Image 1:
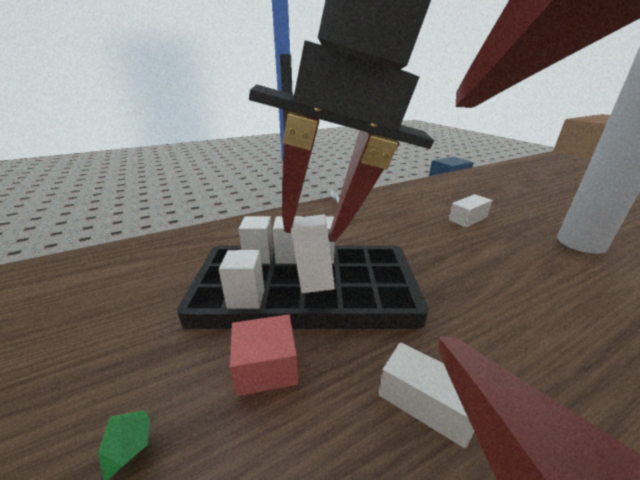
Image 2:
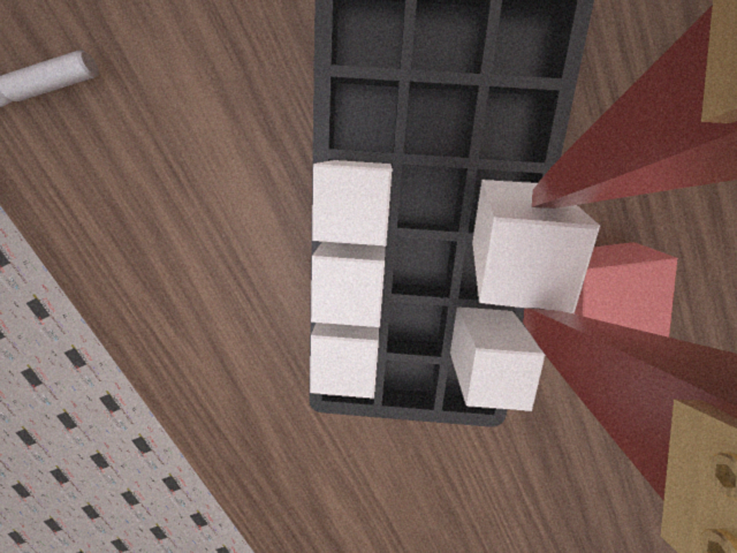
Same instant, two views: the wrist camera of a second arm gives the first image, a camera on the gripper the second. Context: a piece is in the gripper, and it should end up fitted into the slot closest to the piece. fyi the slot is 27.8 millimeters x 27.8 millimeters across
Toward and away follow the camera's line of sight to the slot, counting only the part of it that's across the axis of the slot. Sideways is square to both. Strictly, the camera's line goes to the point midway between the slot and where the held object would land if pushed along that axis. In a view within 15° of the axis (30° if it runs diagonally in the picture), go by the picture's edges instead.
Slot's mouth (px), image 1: (321, 297)
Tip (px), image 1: (318, 283)
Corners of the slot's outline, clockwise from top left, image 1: (305, 286), (336, 286), (338, 308), (304, 308)
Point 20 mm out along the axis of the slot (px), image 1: (321, 278)
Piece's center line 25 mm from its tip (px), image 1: (314, 256)
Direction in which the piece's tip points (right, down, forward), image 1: [0.12, 0.92, 0.36]
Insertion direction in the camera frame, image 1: [0.00, 0.86, 0.50]
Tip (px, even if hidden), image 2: (510, 214)
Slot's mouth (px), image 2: (504, 203)
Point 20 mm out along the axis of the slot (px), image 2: (519, 210)
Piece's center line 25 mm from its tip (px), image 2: (519, 233)
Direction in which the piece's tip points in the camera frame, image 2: [0.20, -0.41, 0.89]
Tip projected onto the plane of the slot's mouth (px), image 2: (500, 209)
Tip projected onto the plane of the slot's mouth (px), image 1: (318, 296)

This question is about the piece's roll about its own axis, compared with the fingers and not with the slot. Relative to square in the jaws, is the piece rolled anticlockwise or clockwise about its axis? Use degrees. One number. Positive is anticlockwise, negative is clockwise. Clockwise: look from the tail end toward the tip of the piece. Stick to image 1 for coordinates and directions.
-3.5

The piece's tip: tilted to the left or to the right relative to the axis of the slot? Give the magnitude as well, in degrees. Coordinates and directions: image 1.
7.1 deg right

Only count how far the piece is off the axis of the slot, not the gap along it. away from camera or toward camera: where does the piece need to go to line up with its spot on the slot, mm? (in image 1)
toward camera, 1 mm

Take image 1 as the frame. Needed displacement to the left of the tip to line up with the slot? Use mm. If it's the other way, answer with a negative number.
-2

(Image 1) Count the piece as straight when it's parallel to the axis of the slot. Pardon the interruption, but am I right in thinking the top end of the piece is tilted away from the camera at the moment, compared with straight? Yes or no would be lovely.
Yes

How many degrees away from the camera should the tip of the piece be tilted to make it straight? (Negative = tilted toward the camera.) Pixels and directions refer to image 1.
8.8°

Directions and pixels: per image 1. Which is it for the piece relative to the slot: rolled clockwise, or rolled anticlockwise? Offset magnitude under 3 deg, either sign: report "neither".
neither

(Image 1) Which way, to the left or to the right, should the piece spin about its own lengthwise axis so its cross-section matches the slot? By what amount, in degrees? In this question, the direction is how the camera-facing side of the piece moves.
1.3 deg left
